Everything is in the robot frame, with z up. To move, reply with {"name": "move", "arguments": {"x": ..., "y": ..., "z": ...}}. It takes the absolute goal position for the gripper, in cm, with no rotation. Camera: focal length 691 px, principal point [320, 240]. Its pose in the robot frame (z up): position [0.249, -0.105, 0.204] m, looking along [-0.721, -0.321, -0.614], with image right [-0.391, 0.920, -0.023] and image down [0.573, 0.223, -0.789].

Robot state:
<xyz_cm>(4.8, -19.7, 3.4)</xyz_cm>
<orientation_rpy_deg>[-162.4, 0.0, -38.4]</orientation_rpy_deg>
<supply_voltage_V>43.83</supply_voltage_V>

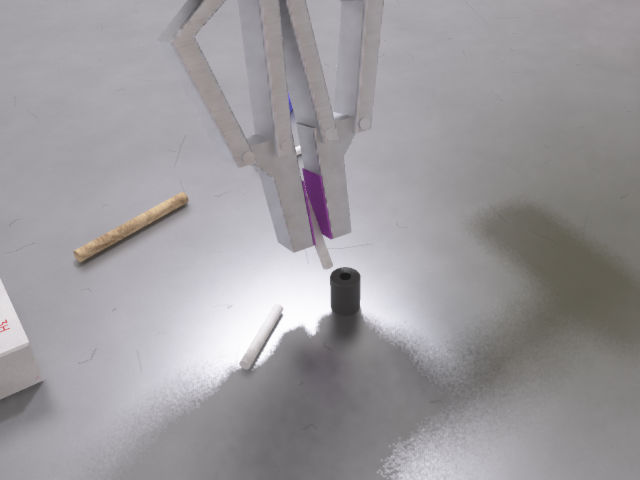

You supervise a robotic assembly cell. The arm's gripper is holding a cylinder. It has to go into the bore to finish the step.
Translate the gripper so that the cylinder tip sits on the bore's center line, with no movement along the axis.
{"name": "move", "arguments": {"x": 4.9, "y": -18.9, "z": 3.4}}
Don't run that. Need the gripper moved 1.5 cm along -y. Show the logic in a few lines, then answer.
Now at (4.8, -19.7, 3.4)
Move by (0.0, -1.5, 0.0)
x: 4.8 + 0.0 = 4.8
y: -19.7 - 1.5 = -21.2
z: 3.4 + 0.0 = 3.4
Answer: {"name": "move", "arguments": {"x": 4.8, "y": -21.2, "z": 3.4}}
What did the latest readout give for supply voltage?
43.83 V
